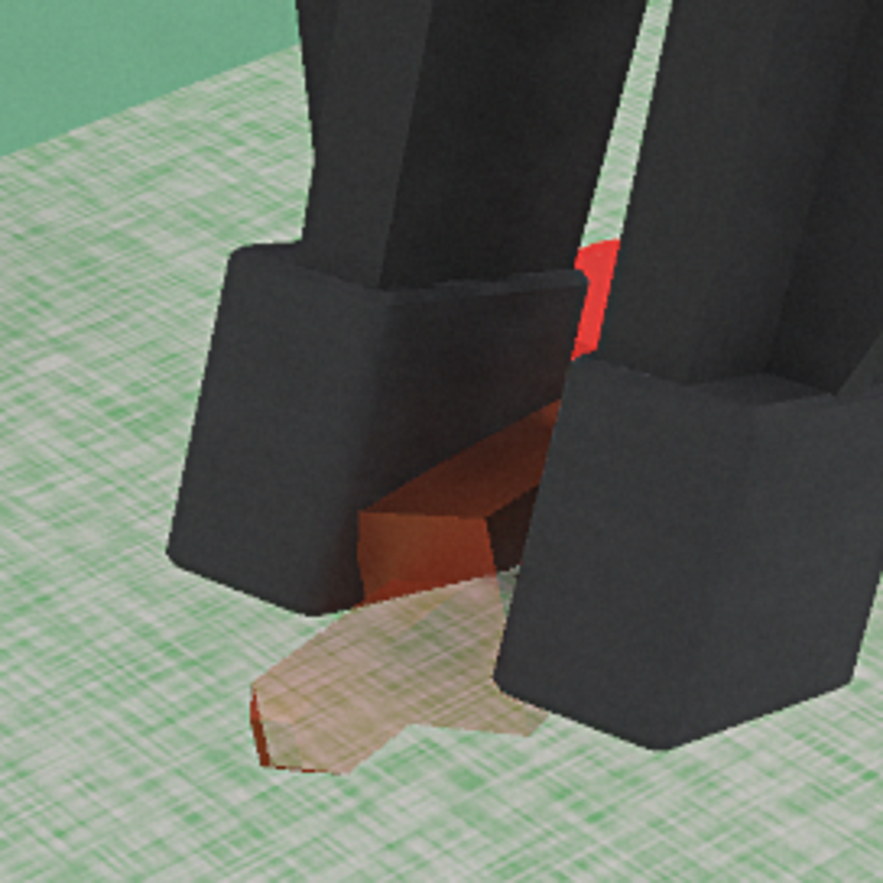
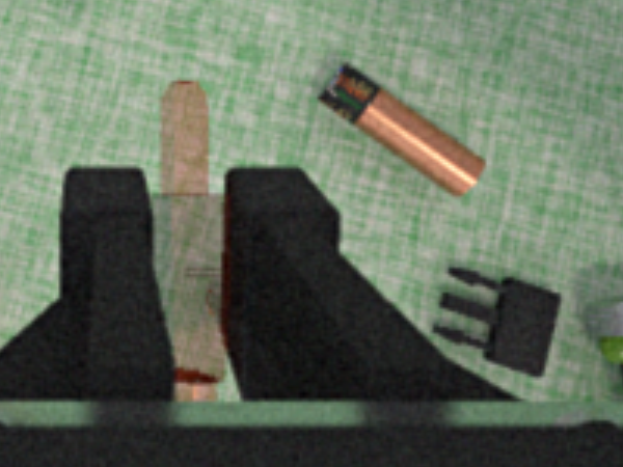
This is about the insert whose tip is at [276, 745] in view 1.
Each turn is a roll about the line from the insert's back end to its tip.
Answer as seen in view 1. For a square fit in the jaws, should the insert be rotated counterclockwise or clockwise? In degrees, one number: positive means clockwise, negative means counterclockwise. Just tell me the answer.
+17
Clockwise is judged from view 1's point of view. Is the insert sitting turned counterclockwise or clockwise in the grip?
Counterclockwise
